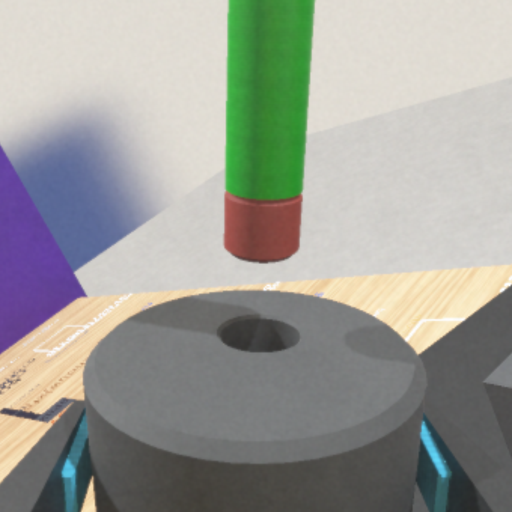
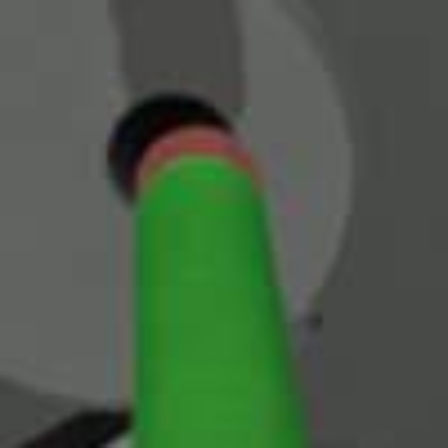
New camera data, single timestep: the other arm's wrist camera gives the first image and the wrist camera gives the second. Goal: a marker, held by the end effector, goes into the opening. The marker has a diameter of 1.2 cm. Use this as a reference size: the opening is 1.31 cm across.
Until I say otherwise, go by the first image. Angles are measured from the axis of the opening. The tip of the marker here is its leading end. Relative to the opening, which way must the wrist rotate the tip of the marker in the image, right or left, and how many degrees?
Right, 2 degrees
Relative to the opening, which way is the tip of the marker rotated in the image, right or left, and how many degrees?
Left, 2 degrees
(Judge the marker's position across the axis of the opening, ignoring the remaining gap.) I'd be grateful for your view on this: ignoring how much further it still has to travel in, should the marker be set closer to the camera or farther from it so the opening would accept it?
closer
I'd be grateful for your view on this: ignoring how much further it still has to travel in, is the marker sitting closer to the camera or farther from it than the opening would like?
farther
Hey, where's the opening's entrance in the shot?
(260, 332)
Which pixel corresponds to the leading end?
(261, 251)
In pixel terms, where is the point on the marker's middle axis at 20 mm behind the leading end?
(266, 124)
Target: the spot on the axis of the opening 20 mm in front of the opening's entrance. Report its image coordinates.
(261, 214)
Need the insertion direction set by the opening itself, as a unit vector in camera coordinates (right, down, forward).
[0.01, 0.93, 0.38]
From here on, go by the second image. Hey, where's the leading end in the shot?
(198, 184)
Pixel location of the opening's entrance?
(172, 159)
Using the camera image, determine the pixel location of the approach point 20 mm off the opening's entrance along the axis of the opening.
(178, 216)
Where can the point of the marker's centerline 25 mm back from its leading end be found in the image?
(205, 277)
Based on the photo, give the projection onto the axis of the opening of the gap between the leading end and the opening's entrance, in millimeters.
13.1
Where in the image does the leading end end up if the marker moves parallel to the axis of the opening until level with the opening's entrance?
(193, 148)
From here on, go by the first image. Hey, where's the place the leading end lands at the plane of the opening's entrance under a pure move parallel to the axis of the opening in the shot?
(260, 326)
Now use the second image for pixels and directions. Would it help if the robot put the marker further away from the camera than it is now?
Yes
